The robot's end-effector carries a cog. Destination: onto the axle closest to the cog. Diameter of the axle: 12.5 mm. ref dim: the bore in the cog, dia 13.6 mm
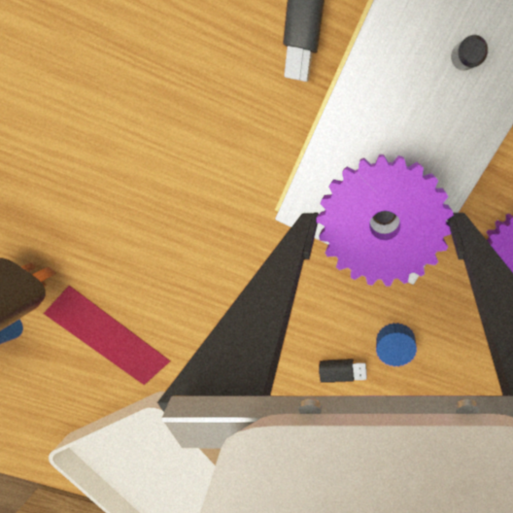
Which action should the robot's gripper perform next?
It's lined up and straight, so push it straight on.
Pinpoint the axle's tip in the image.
(384, 213)
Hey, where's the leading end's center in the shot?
(384, 219)
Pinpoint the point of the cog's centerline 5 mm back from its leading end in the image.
(384, 222)
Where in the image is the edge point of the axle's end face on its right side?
(393, 213)
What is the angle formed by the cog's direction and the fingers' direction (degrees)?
16
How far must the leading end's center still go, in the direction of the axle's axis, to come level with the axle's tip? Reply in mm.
7.7 mm
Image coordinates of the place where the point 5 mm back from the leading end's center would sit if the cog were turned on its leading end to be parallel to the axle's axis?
(384, 222)
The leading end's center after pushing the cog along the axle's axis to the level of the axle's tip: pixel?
(384, 214)
